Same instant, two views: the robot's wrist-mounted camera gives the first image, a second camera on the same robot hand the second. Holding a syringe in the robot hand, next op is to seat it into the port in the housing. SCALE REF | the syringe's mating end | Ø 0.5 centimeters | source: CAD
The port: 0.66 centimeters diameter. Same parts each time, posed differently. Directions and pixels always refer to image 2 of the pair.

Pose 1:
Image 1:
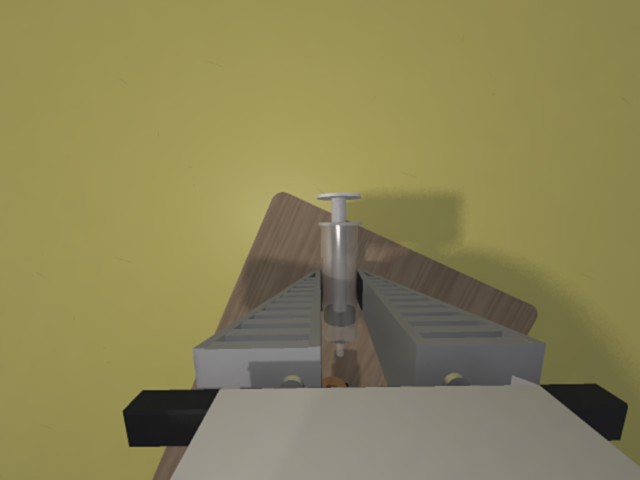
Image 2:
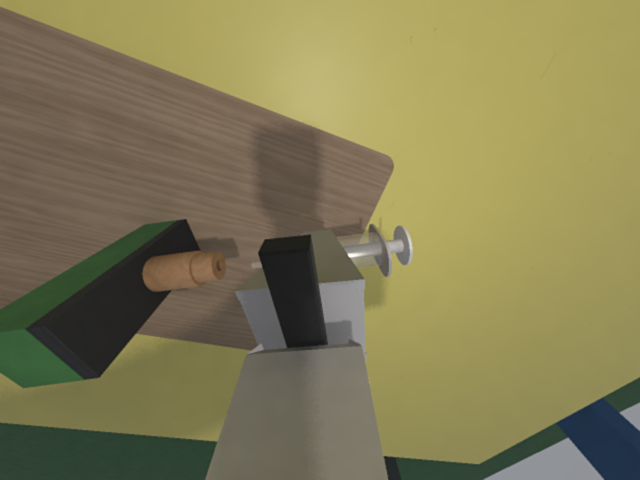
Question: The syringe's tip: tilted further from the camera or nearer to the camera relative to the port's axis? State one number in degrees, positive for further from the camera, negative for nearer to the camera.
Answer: 0.0
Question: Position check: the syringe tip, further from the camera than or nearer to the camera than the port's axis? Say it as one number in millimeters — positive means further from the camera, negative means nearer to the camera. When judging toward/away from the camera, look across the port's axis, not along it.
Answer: +6.0
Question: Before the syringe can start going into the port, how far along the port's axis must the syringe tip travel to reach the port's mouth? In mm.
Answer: 18.1 mm

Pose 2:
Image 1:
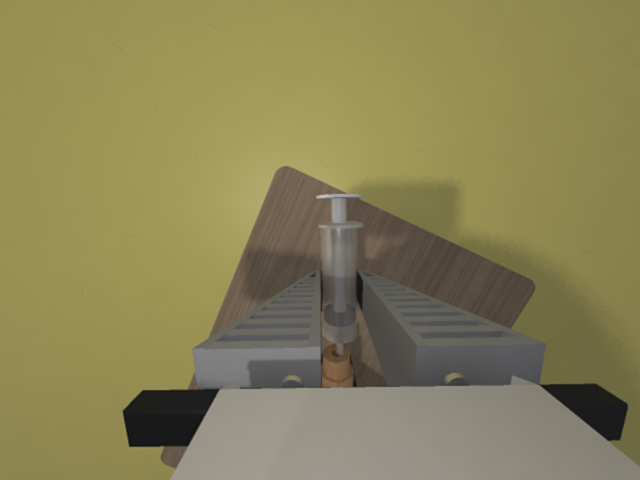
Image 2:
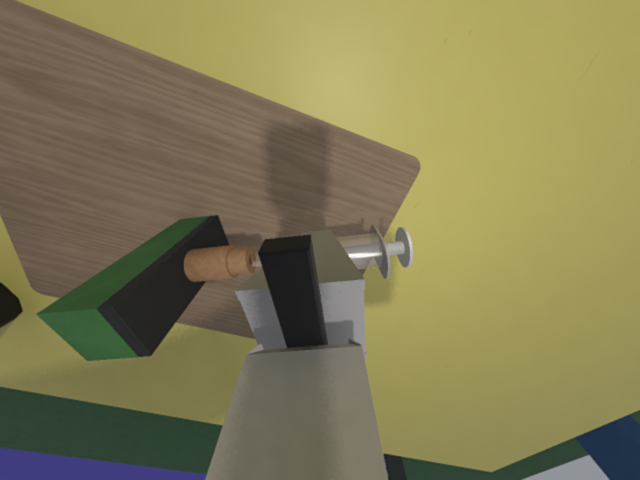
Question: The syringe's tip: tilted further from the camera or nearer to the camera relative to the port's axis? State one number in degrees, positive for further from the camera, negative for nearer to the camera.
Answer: -0.6
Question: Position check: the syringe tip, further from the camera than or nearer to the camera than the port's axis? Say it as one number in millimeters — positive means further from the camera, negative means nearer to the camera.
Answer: -0.2
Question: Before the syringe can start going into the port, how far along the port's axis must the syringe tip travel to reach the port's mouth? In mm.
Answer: 1.1 mm

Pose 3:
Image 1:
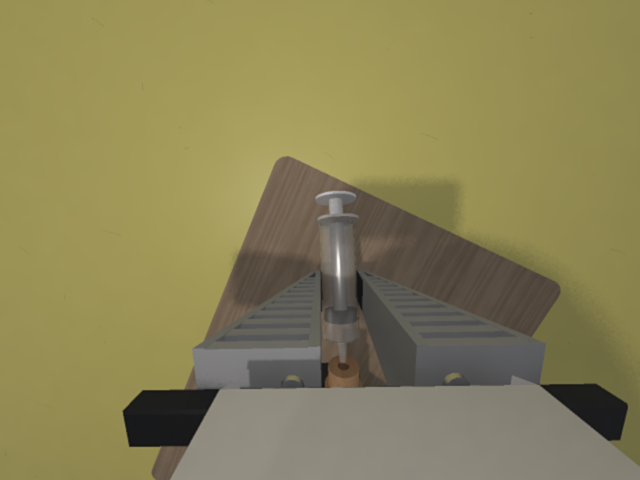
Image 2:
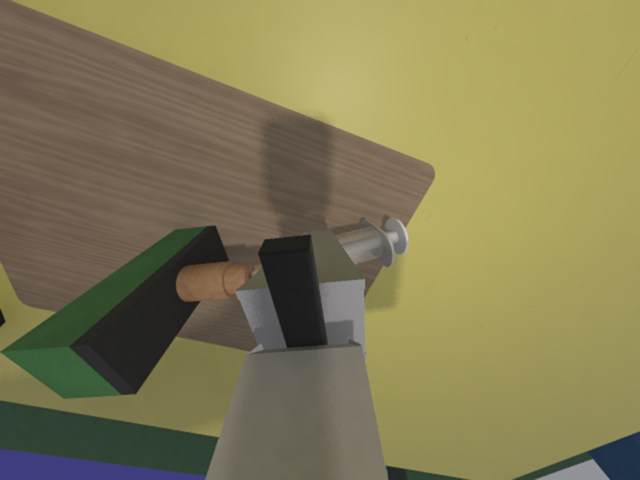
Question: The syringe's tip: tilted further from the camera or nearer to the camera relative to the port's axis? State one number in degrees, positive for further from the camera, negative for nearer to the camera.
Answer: -12.0
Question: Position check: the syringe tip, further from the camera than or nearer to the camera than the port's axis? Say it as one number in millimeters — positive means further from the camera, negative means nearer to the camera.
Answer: +2.2
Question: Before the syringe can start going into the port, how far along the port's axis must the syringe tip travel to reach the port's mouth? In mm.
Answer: 0.7 mm

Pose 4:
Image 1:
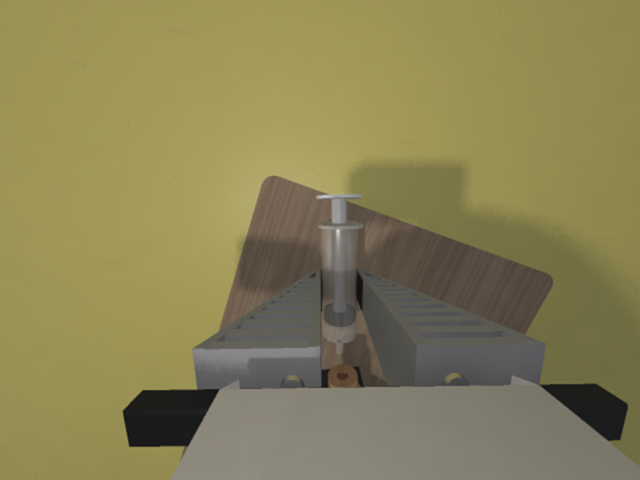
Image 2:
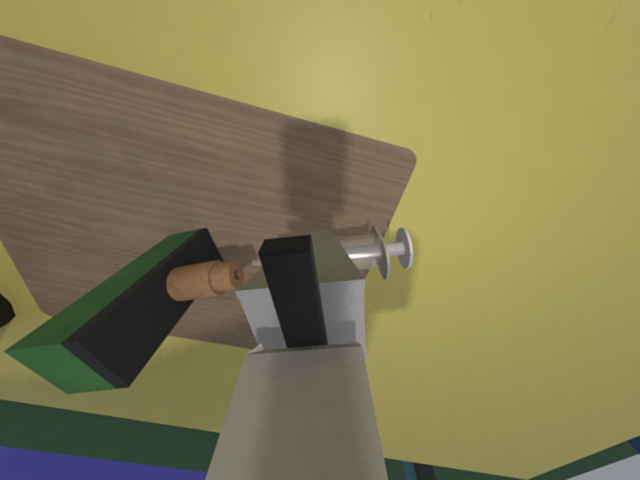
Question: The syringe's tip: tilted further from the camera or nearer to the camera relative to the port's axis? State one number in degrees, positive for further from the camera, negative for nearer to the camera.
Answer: -3.5
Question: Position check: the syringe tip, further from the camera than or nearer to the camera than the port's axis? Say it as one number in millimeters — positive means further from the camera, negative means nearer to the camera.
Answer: +8.6
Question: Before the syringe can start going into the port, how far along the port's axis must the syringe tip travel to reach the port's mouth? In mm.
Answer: 7.2 mm
